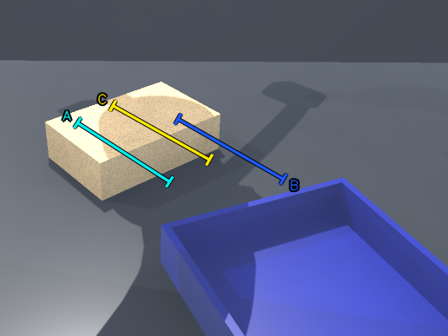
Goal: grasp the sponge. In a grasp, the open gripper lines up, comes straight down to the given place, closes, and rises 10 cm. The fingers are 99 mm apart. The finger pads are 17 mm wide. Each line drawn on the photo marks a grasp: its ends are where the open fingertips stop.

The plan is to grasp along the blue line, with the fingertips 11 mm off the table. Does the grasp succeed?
No
